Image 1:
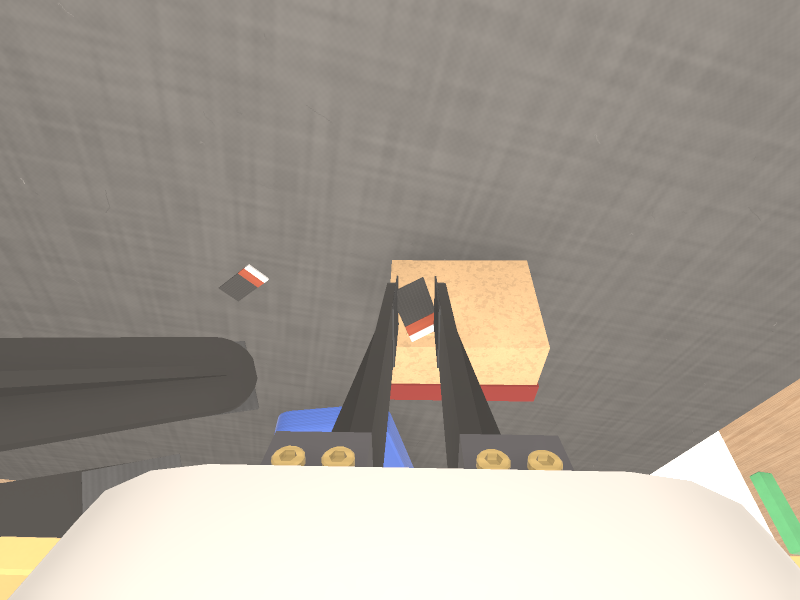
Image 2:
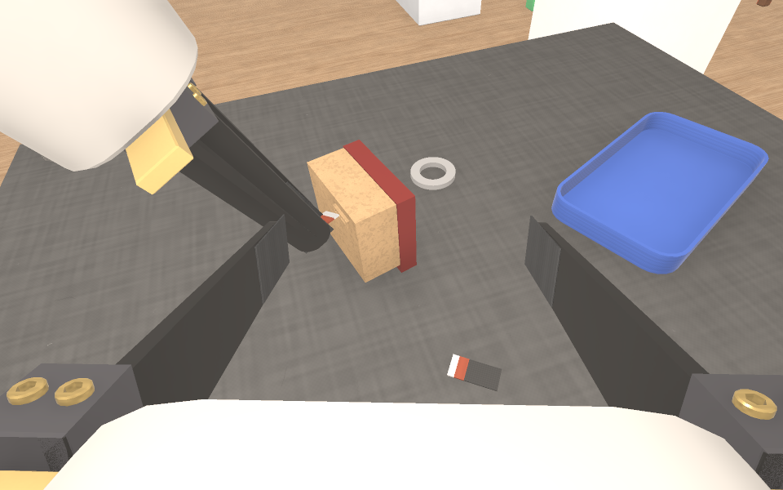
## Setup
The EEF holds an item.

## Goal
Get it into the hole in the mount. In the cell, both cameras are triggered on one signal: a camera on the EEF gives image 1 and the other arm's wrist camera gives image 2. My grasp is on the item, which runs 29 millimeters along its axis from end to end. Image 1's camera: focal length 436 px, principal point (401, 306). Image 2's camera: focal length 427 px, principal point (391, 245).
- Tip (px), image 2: (332, 213)
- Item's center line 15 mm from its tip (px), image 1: (416, 310)
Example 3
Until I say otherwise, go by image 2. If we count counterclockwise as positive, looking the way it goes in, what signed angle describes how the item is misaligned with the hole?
22°
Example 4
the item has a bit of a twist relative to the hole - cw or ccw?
ccw
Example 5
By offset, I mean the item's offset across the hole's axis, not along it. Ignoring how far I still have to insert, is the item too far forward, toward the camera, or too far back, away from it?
It's too far forward.
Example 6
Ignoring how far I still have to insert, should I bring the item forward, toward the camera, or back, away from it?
I should bring it back.
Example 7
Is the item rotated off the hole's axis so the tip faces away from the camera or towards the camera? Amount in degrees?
11° away
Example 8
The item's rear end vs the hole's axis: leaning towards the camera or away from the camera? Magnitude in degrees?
11° towards
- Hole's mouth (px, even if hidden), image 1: (428, 329)
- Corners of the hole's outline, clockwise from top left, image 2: (334, 208), (345, 222), (345, 225), (335, 211)
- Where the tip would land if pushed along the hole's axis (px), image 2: (339, 210)
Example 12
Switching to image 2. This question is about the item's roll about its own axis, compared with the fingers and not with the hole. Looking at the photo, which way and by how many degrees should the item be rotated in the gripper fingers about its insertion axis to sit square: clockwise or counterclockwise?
clockwise, 22°
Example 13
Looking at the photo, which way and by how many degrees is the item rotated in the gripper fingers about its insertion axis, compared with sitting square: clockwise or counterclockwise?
counterclockwise, 22°
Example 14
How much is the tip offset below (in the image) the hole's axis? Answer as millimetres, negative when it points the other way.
-3.8
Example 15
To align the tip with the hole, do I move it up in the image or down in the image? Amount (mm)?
3.8 mm down
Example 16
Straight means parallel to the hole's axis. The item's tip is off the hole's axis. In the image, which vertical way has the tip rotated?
Up
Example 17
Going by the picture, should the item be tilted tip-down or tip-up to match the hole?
tip-down
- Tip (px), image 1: (426, 333)
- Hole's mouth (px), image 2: (340, 216)
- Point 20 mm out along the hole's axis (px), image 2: (310, 230)
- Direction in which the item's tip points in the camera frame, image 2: [0.68, -0.57, 0.46]
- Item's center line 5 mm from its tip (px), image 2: (326, 217)
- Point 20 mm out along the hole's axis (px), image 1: (429, 297)
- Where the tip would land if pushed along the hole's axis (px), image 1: (426, 340)
